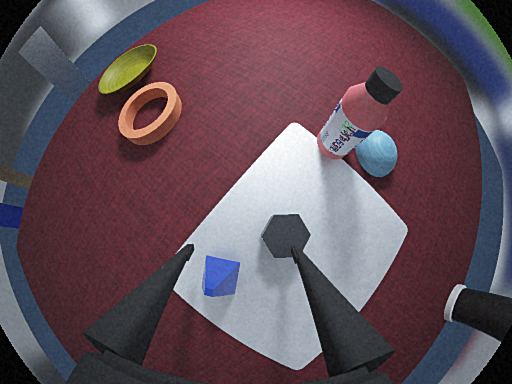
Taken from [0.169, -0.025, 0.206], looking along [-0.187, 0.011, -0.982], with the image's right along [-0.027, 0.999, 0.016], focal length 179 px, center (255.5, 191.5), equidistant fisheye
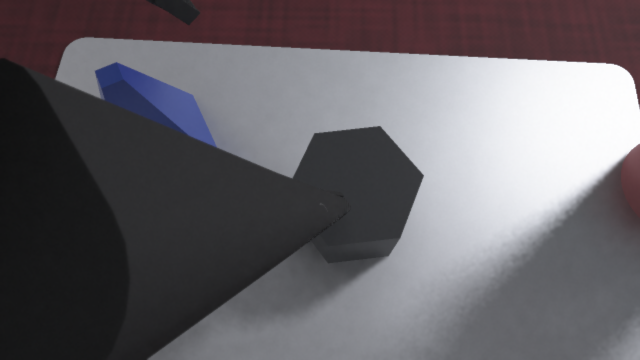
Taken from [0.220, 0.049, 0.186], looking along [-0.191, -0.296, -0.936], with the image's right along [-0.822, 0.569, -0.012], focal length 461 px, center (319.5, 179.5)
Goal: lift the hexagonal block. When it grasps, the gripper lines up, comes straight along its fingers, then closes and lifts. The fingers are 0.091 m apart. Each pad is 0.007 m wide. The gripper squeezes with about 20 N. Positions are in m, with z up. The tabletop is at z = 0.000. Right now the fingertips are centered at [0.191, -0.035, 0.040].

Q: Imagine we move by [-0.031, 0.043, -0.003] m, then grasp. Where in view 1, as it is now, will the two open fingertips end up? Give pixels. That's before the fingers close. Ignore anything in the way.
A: [240, 216] and [332, 215]

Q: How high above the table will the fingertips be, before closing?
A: 0.037 m

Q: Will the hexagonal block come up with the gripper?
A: No.
